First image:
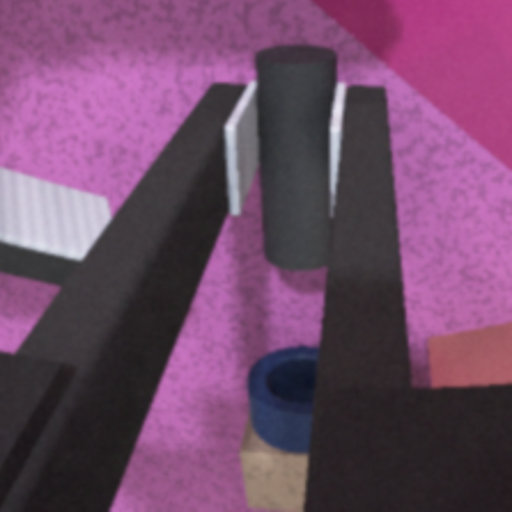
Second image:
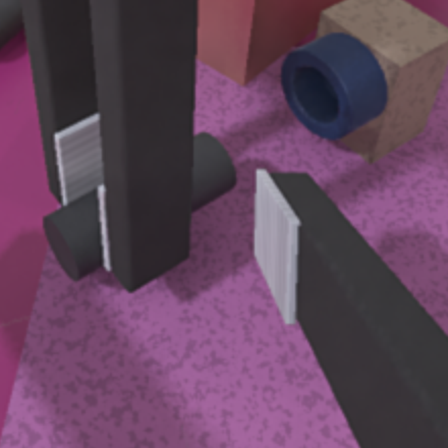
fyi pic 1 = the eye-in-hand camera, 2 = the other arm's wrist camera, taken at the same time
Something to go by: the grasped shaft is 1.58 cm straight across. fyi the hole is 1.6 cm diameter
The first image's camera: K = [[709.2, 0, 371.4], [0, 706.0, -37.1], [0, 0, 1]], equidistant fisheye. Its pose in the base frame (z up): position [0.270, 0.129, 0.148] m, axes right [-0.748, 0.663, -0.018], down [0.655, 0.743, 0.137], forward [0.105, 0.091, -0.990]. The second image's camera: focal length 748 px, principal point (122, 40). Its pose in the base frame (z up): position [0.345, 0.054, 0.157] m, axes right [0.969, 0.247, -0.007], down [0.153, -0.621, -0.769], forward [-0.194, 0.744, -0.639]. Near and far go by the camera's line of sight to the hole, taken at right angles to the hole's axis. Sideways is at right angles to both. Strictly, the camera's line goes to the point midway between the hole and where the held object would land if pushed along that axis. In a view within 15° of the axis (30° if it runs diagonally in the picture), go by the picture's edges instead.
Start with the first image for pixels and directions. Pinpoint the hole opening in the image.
(302, 377)
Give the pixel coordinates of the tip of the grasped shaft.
(301, 252)
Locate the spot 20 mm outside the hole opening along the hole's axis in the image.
(298, 309)
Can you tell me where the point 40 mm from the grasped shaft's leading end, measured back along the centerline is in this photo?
(296, 73)
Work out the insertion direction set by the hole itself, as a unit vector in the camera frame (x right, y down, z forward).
[-0.01, 0.99, 0.14]
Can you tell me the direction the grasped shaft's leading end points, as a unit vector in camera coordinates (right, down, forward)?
[-0.01, 0.99, 0.12]
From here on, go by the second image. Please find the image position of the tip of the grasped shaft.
(215, 161)
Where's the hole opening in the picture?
(313, 95)
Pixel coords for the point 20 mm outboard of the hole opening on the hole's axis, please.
(255, 127)
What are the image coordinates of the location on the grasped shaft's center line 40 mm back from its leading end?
(75, 240)
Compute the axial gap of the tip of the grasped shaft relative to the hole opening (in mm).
31.7 mm
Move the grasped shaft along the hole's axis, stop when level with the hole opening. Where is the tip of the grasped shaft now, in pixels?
(309, 109)
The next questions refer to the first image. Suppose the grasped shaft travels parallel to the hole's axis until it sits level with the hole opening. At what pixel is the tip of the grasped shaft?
(306, 363)
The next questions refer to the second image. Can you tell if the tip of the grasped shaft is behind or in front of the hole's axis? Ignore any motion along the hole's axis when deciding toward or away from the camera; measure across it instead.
behind
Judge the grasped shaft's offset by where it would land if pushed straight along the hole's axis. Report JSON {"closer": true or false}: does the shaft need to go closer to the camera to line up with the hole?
{"closer": true}
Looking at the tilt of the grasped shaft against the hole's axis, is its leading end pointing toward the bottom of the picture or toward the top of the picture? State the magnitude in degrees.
up, 1°
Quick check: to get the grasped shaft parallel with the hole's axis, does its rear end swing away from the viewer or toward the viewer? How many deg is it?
toward, 1°
